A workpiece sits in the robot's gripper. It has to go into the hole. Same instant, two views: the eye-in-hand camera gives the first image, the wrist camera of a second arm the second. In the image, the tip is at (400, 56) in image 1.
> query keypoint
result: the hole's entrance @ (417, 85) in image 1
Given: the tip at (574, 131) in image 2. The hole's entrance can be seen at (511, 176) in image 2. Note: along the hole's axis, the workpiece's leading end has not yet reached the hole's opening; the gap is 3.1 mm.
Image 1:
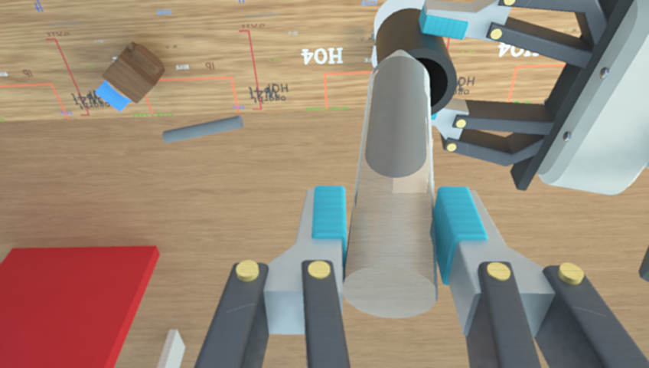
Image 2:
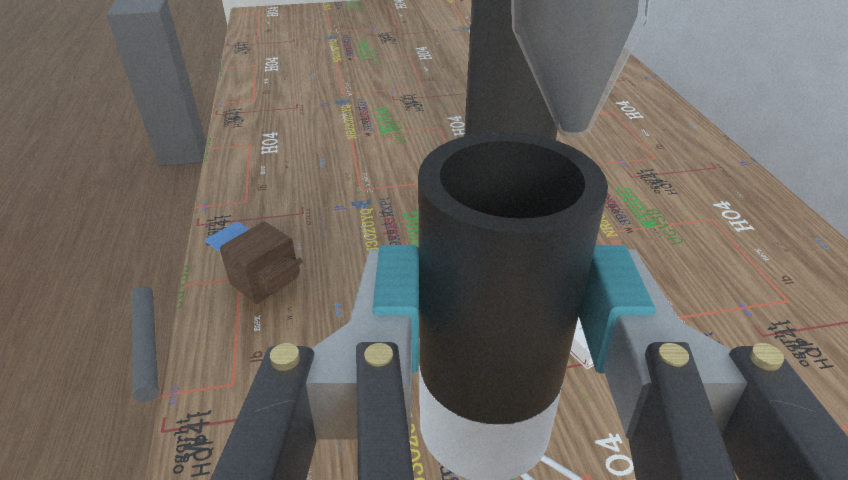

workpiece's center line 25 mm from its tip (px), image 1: (398, 88)
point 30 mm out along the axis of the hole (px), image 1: (425, 120)
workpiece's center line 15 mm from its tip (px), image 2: (576, 55)
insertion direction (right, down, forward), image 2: [0.00, 0.78, 0.62]
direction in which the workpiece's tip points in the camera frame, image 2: [0.11, 0.82, 0.56]
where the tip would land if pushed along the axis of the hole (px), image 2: (571, 144)
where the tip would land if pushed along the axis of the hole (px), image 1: (399, 53)
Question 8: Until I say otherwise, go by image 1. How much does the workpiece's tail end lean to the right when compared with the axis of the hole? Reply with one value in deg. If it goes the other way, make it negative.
-6.4
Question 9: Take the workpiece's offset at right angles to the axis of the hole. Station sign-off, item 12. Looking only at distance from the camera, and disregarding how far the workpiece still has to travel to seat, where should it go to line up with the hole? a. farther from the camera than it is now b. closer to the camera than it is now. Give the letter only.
a
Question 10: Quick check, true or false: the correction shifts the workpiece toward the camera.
False
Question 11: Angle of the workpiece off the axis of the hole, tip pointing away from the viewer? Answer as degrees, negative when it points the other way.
-4.1
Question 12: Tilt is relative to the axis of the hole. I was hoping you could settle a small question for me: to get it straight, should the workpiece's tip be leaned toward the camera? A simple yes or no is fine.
No
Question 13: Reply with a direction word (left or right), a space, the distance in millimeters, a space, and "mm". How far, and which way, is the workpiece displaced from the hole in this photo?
left 4.8 mm
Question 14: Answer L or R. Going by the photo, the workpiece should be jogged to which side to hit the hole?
R
